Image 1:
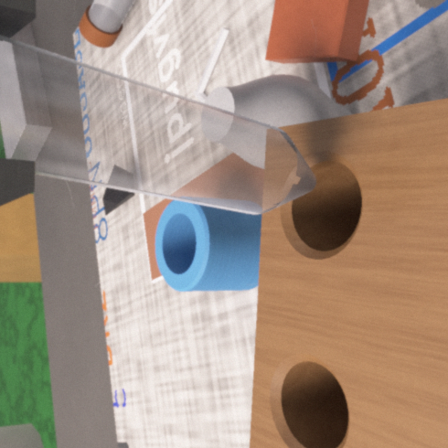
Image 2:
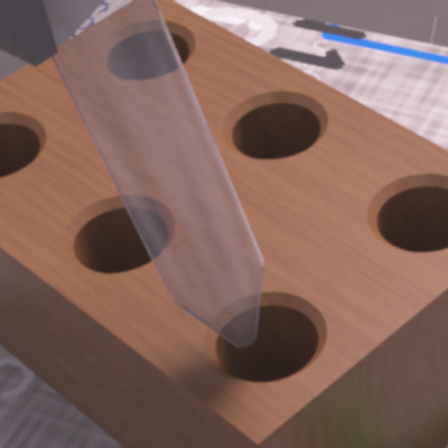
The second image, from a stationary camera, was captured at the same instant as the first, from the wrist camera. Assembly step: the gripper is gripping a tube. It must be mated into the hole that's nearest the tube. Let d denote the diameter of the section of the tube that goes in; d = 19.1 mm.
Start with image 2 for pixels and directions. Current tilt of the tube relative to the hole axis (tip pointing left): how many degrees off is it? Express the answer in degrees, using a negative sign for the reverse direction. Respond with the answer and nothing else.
-9
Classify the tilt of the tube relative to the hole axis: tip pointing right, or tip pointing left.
Right
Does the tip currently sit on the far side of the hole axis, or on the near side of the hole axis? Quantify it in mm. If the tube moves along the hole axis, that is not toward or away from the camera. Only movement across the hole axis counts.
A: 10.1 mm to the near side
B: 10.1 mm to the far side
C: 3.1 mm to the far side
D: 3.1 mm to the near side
D
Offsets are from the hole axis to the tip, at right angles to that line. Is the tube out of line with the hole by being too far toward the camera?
Yes
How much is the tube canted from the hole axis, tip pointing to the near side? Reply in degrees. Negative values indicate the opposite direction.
6
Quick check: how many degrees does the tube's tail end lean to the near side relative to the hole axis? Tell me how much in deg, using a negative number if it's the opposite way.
-6
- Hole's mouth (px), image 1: (318, 205)
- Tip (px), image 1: (307, 182)
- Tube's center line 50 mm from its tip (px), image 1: (142, 140)
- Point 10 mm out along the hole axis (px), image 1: (286, 203)
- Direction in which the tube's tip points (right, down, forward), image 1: [0.80, 0.09, 0.60]
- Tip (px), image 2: (244, 339)
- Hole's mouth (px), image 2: (265, 336)
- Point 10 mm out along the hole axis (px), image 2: (258, 302)
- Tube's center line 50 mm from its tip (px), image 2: (152, 137)
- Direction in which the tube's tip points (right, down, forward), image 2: [0.26, 0.65, 0.72]
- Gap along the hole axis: 3.7 mm
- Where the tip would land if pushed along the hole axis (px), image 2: (247, 351)
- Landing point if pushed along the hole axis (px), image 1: (319, 183)
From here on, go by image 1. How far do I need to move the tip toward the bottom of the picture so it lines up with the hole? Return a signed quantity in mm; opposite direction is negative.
5.2
